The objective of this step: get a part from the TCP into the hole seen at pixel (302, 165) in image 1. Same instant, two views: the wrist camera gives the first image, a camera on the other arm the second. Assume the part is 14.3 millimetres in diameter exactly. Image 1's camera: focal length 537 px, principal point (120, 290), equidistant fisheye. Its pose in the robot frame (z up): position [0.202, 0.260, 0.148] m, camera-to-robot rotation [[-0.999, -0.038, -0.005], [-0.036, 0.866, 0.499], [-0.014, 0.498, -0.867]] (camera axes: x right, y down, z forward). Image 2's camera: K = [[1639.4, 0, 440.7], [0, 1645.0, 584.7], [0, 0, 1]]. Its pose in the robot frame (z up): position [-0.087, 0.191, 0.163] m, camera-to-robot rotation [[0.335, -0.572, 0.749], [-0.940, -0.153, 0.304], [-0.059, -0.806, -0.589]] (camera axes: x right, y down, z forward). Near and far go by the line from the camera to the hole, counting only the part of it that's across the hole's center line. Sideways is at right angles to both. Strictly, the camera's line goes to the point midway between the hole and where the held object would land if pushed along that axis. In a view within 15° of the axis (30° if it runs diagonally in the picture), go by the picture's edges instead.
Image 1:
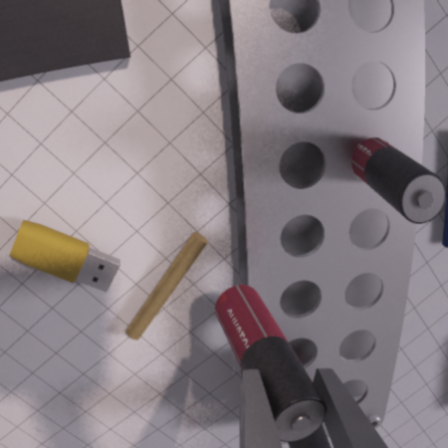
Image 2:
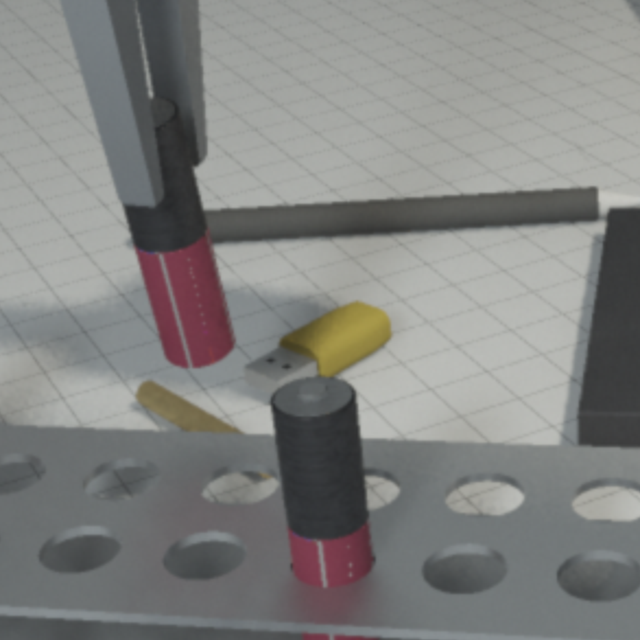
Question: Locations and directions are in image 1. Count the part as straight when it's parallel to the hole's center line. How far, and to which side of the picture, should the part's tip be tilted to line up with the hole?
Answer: 6° to the right
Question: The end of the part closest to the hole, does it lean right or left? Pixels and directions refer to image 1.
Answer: It leans left.
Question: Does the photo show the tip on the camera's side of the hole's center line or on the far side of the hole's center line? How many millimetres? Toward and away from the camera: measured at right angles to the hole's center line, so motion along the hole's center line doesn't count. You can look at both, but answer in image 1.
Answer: 21.6 mm to the far side
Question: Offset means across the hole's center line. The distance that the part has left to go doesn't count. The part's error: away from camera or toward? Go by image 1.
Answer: Away from the camera.
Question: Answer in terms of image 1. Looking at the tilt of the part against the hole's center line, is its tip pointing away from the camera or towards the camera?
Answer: Towards
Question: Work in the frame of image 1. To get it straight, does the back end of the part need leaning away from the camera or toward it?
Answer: Toward the camera
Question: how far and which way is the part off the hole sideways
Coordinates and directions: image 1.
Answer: 38.1 mm left
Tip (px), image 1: (237, 304)
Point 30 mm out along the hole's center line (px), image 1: (337, 201)
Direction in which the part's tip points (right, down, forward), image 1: [-0.12, -0.51, 0.85]
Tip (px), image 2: (200, 348)
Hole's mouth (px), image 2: (360, 489)
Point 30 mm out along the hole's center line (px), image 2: (345, 345)
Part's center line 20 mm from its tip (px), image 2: (177, 261)
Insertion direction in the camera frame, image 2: [0.06, 0.81, 0.59]
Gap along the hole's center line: 15.3 mm
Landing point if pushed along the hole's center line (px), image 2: (211, 415)
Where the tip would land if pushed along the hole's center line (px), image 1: (229, 280)
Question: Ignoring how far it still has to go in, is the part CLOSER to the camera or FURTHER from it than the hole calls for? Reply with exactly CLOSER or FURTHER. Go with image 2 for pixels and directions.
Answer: FURTHER
